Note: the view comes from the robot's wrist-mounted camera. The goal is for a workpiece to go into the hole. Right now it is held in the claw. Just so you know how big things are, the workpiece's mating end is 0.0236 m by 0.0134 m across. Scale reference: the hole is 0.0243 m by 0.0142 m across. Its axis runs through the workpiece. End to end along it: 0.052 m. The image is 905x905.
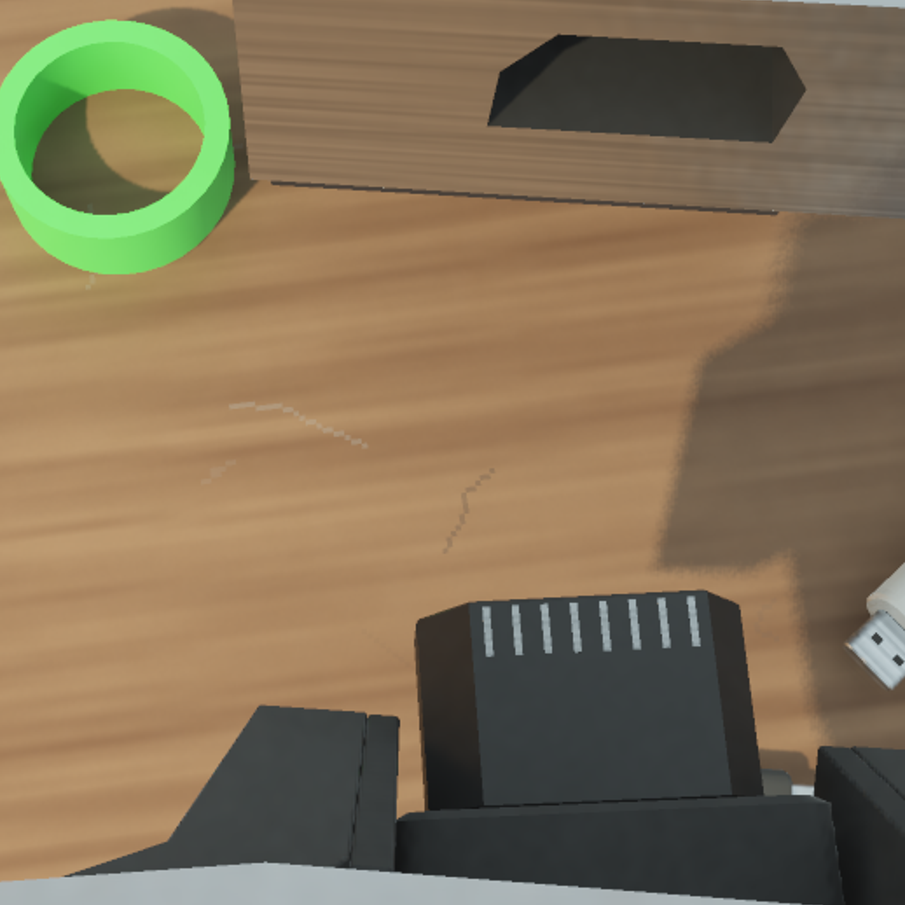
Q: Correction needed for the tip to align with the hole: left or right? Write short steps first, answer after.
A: Tip at (574, 614), hole at (648, 90)
Gap along the axis ≈ 43.0 mm
Pushed straight in, it lands at (588, 96)
Its miss has a component of 59.7 px left
Scale that way ≈ 12.65 px/mm
Offset = 59.7 / 12.65 = 4.7 mm
Answer: right

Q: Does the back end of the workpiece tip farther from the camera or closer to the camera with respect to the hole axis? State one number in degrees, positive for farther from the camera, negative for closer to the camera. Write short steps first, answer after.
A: If it were straight, the workpiece would be seen about 80° from end-on
It's seen about 79° from end-on
Its back end leans 80 - 79 = 1° closer to the camera, so its tip points farther from the camera
Answer: -1

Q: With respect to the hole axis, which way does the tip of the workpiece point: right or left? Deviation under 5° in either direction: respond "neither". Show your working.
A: Tip at (574, 614)
10 mm back along its center line: (587, 749)
If it were straight, that would be at (570, 749)
The difference has a component of 16.7 px right
At about 14.05 px/mm, that's 16.7 / 14.05 = 1.2 mm
Its back end leans asin(1.2 / 10) = 7° that way, so its tip points left
Answer: left

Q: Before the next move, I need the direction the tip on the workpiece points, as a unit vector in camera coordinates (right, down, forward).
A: [-0.04, -0.96, 0.27]

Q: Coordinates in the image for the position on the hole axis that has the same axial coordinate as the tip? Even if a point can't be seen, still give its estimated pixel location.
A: (639, 615)
